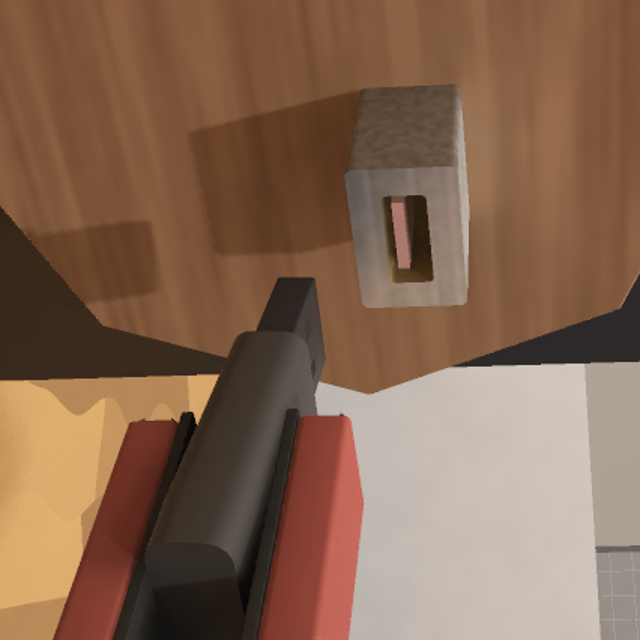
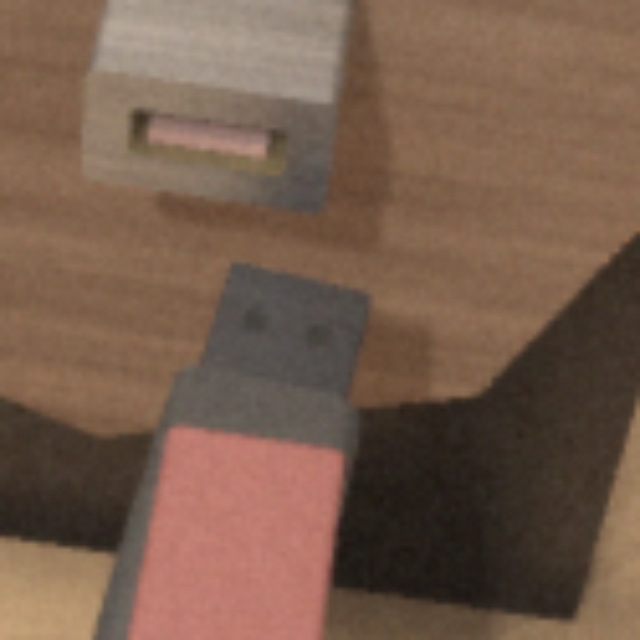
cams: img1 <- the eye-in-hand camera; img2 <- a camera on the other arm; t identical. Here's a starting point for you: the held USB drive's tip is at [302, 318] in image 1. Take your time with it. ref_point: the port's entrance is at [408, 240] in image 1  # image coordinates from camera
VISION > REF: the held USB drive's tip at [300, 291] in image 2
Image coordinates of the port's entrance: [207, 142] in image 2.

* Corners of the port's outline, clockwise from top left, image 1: [380, 196], [425, 194], [434, 281], [390, 283]
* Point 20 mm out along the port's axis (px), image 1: [396, 365]
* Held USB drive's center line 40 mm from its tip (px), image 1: [200, 598]
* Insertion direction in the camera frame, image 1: [0.02, -0.52, 0.85]
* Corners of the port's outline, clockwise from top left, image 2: [131, 108], [287, 131], [282, 176], [127, 153]
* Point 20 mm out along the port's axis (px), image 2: [169, 331]
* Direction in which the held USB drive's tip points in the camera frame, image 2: [0.20, -0.71, 0.67]
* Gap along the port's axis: 2 mm
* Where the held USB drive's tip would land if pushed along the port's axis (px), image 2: [303, 269]
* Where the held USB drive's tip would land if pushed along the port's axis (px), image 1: [305, 304]
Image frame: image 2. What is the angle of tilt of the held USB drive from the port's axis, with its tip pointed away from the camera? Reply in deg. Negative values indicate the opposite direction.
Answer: -4
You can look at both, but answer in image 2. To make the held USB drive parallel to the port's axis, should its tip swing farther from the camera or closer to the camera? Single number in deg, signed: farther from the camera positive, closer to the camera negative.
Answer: 4
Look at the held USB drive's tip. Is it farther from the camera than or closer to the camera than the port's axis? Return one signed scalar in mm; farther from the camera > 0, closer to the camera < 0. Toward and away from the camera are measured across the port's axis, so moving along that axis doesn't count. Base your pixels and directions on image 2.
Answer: 13
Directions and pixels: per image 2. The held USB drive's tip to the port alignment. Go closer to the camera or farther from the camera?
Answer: Closer
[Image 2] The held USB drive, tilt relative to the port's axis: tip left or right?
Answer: Right
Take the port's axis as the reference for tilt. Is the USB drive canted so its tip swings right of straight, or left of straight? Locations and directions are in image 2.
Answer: Right
